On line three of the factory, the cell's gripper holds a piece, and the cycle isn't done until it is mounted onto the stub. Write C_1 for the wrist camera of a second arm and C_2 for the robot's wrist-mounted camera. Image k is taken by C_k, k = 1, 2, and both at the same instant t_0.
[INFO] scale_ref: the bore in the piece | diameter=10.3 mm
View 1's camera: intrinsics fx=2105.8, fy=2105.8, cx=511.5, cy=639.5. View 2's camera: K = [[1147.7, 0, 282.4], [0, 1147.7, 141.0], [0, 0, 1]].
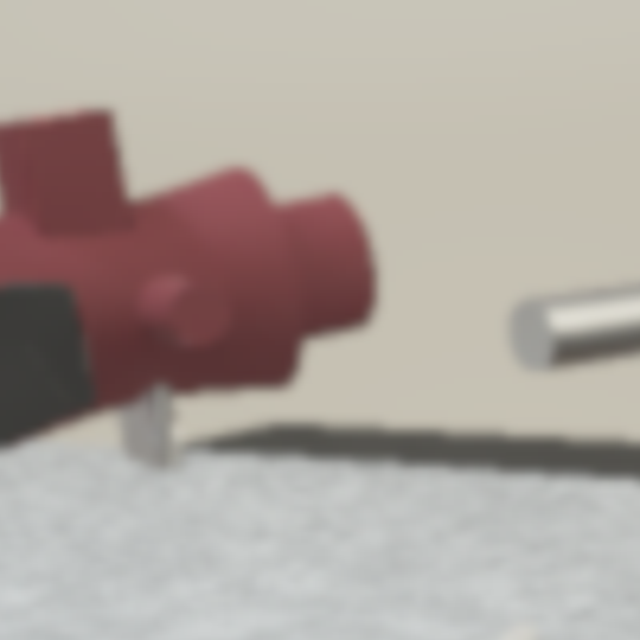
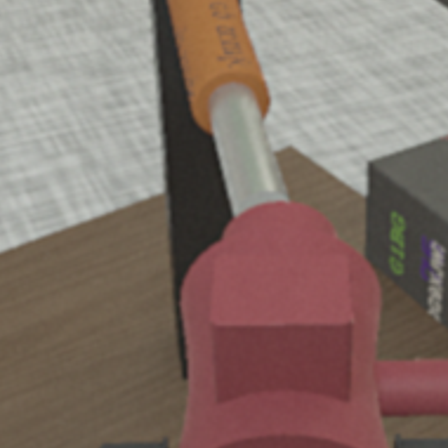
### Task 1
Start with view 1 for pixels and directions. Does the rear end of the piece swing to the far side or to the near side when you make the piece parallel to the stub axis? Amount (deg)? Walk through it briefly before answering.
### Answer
If it were straight, the piece would be seen about 57° from end-on
It's seen about 67° from end-on
Its rear end leans 67 - 57 = 10° to the far side, so its leading end points to the near side
Final answer: near side, 10 deg
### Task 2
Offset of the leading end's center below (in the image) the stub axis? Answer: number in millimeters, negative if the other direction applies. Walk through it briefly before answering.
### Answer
Leading end at (347, 261), stub at (530, 335)
Gap along the axis ≈ 25.8 mm
Pushed straight on, it lands at (517, 241)
Its miss has a component of 94.8 px toward the top of the picture
Scale that way ≈ 7.97 px/mm
Offset = 94.8 / 7.97 = 11.9 mm
Final answer: -11.9
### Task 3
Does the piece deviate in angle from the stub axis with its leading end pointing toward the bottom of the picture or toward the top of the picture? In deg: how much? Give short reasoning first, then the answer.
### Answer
Leading end at (347, 261)
30 mm back along its center line: (109, 307)
If it were straight, that would be at (123, 287)
The difference has a component of 18.2 px toward the bottom of the picture
At about 9.05 px/mm, that's 18.2 / 9.05 = 2.0 mm
Its rear end leans asin(2.0 / 30) = 4° that way, so its leading end points toward the top of the picture
Final answer: up, 4 deg
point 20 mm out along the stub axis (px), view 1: (402, 354)
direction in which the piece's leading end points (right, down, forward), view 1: [0.87, -0.25, 0.43]
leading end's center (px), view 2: (280, 245)
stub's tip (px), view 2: (264, 214)
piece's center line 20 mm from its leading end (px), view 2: (281, 347)
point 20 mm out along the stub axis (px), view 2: (285, 287)
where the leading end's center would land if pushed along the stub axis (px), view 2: (252, 154)
